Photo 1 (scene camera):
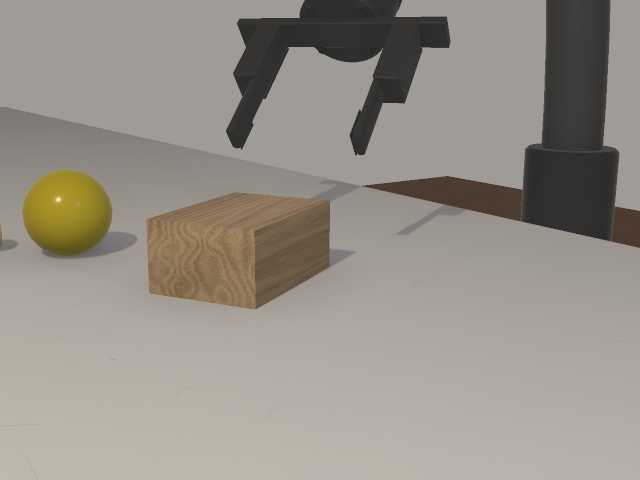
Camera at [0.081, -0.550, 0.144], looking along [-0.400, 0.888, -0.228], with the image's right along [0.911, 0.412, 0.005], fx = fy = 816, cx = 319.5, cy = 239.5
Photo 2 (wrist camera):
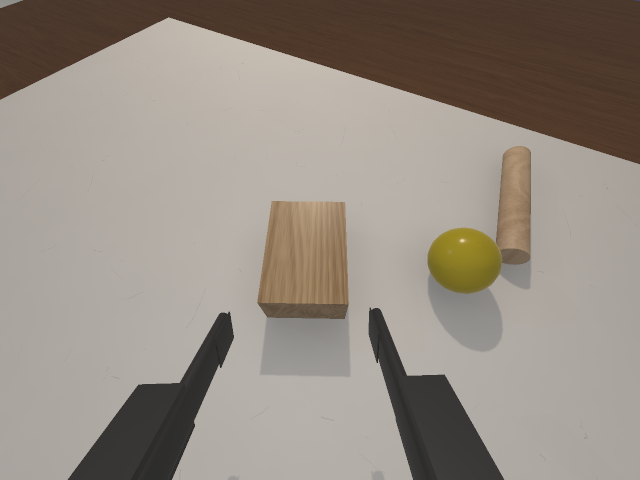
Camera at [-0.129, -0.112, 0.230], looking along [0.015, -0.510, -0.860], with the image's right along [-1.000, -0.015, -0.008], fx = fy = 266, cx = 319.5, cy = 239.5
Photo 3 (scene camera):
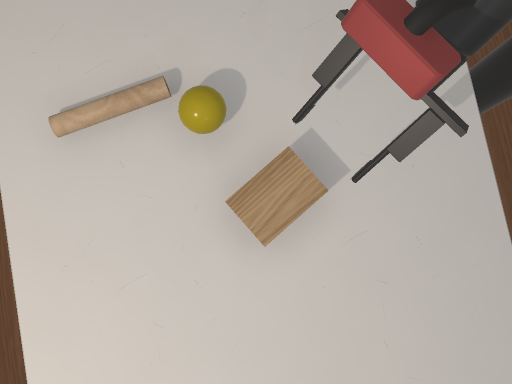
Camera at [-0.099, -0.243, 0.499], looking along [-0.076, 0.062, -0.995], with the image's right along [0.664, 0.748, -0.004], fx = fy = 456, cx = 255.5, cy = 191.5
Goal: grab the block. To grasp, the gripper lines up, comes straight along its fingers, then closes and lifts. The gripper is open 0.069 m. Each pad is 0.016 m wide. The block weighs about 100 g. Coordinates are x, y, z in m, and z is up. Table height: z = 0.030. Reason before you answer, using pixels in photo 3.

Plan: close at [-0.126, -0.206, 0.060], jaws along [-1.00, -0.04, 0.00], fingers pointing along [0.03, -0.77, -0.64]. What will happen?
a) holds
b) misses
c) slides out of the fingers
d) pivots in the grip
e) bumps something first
Open fingertips: [243, 165] and [293, 216]
Their height above the table: 0.030 m
Way in: a finger hits the block at [307, 202].
Answer: e
